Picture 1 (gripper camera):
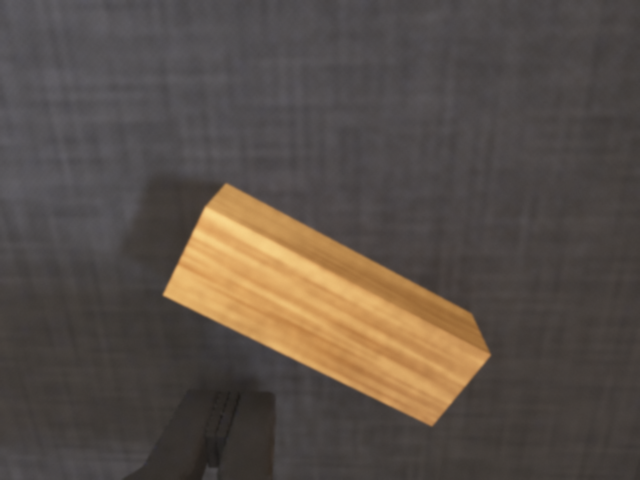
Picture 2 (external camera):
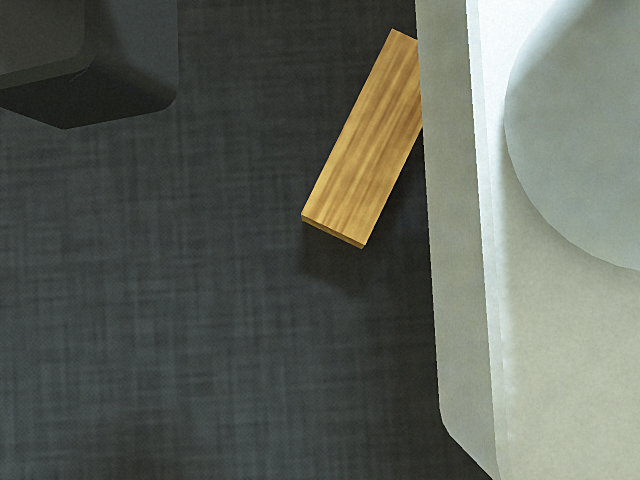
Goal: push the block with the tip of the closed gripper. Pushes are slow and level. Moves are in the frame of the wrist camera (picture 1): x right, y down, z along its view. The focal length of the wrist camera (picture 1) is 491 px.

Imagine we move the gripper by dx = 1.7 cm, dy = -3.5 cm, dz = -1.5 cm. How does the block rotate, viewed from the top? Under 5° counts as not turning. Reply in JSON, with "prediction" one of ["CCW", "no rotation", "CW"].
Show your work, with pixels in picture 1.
The push goes from (231, 406) to (295, 274).
In picture 1, it goes mostly up.
The center of mass is at (329, 305). Projected to the push's height, it's at (329, 298).
The push's line passes left of the center of mass.
Pushing up, left of the center of mass, turns it clockwise.
Answer: {"prediction": "CW"}
